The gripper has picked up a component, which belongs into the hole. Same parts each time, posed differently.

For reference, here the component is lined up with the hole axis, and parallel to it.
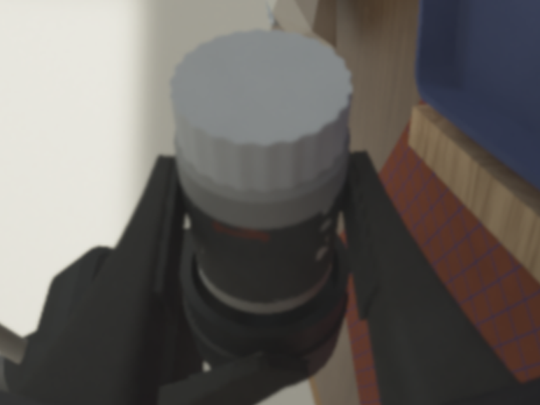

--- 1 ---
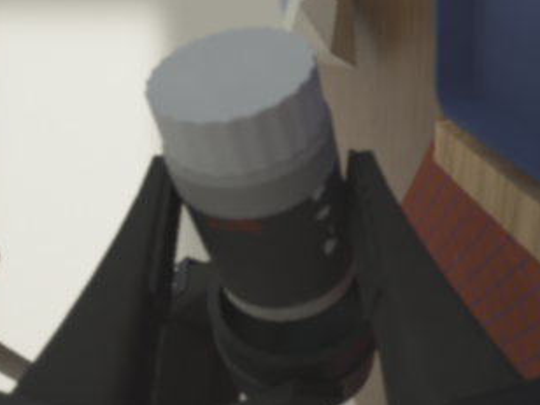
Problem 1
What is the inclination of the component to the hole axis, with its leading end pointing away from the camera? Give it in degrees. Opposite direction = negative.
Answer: -4
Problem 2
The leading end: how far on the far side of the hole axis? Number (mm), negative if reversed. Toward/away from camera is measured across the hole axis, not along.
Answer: +3.2

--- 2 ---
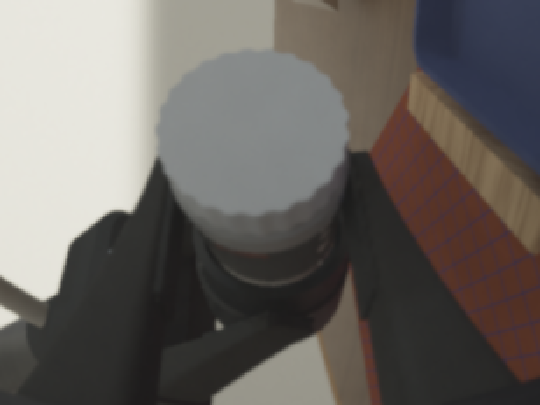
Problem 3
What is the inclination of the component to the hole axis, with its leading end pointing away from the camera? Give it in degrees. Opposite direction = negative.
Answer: +12
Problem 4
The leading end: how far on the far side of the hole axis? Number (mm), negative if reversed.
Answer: -2.4

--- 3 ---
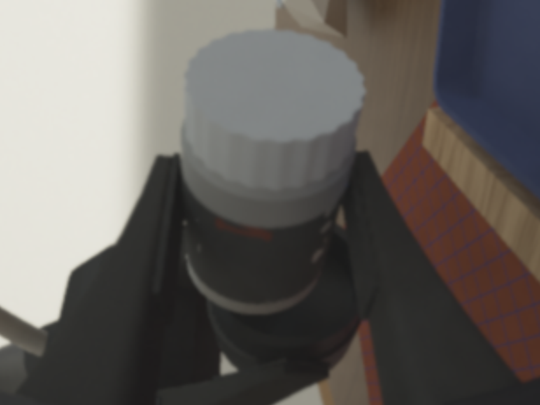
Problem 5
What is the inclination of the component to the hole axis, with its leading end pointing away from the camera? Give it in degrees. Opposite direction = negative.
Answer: -5

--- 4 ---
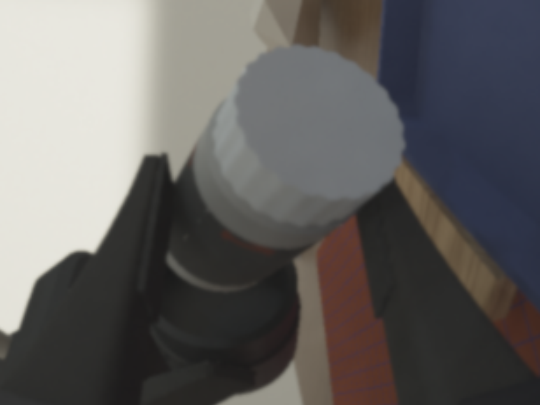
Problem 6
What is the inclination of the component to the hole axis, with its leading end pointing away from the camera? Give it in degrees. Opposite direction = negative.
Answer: +16
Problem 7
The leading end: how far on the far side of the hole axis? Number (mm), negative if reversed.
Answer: +6.3

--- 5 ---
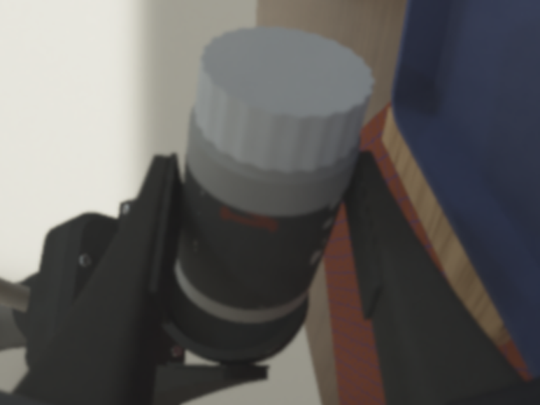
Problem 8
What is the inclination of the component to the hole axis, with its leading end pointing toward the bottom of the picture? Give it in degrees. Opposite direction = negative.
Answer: +24
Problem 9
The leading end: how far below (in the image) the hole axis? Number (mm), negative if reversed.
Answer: -1.4

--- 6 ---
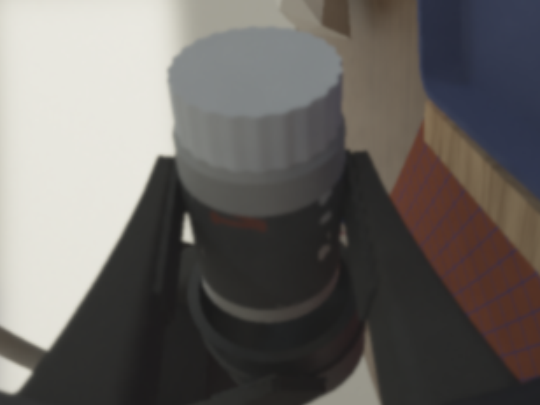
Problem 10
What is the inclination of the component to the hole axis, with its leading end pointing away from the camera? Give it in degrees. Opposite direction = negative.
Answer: -8
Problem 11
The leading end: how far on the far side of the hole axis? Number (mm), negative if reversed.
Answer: +2.2
